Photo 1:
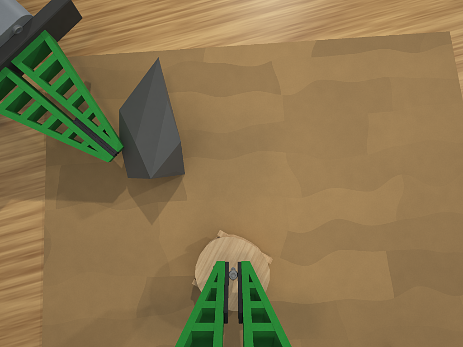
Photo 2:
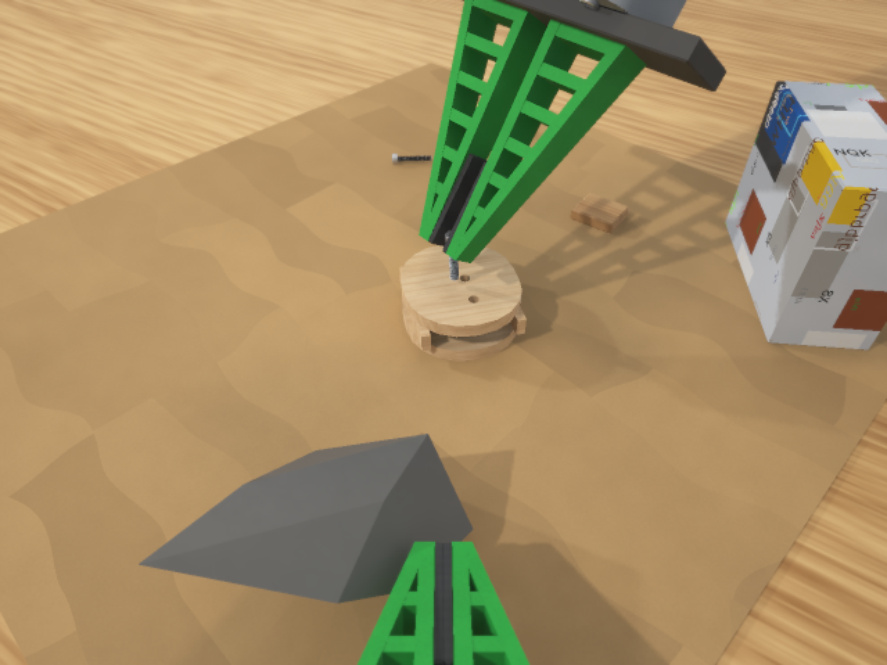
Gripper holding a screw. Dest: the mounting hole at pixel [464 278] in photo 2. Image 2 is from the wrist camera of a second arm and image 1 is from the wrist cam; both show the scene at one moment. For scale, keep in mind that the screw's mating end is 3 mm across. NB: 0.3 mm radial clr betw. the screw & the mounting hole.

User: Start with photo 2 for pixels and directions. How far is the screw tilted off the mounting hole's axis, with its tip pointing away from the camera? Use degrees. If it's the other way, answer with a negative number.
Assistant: 2
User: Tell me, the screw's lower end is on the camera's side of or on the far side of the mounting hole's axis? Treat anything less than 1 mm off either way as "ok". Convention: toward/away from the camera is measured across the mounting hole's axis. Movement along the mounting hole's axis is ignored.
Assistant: camera's side
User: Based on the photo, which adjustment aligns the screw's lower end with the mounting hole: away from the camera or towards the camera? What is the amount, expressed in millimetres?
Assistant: away, 3.1 mm
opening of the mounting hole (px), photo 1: (233, 277)
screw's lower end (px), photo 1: (233, 269)
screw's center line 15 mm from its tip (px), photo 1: (233, 274)
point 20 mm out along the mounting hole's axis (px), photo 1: (232, 286)
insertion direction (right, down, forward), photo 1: [0.00, 0.13, 0.99]
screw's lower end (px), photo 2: (454, 277)
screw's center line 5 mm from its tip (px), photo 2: (453, 266)
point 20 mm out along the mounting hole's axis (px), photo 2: (466, 228)
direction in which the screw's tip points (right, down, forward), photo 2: [0.05, 0.69, 0.72]
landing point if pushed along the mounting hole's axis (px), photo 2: (454, 283)
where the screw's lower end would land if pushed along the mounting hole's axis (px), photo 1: (233, 268)
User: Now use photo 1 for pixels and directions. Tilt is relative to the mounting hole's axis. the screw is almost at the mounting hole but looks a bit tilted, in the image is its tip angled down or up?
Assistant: its tip is angled down.
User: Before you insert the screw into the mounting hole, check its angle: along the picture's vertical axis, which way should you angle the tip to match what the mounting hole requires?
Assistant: Up
